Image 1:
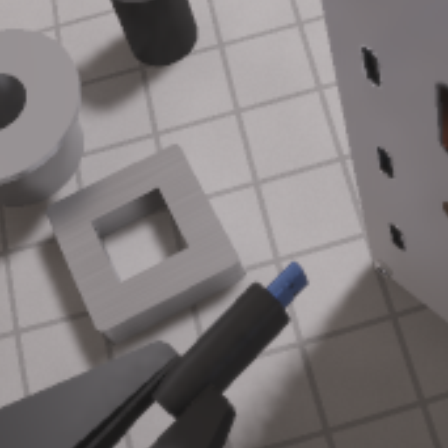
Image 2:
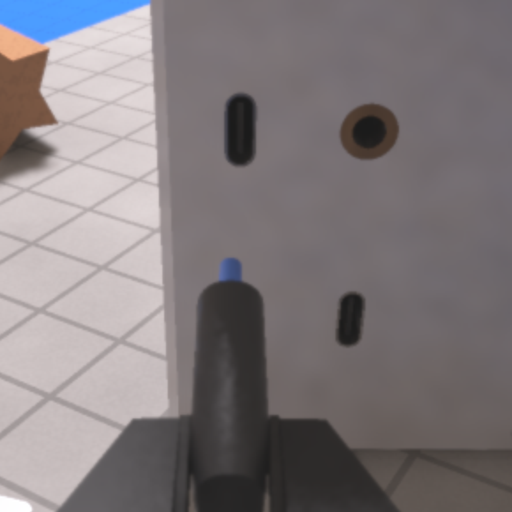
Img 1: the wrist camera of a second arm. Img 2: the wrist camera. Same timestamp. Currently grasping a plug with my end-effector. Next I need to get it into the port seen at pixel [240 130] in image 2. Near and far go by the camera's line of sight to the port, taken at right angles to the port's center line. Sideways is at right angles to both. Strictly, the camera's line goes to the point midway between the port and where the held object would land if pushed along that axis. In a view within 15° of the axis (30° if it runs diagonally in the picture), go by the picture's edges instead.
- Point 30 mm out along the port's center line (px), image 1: (260, 286)
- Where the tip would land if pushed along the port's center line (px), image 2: (231, 202)
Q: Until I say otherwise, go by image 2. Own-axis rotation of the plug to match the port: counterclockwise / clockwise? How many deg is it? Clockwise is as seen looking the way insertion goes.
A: 0.0°
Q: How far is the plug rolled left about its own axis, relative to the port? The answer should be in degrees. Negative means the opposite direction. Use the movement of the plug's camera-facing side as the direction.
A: 0.0
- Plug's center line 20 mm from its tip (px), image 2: (229, 407)
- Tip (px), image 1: (301, 271)
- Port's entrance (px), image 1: (385, 162)
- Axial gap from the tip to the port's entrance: 21.4 mm
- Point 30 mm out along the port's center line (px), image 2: (241, 247)
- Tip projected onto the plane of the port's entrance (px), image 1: (385, 187)
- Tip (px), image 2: (230, 287)
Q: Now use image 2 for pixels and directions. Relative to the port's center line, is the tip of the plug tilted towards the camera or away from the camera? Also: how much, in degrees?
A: 3.1° towards
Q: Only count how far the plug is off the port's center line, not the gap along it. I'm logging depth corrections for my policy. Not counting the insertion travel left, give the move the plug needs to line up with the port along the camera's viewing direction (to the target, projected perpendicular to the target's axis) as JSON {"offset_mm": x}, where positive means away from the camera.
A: {"offset_mm": -9.9}
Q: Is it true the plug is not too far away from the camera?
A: No
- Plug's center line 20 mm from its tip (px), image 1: (220, 355)
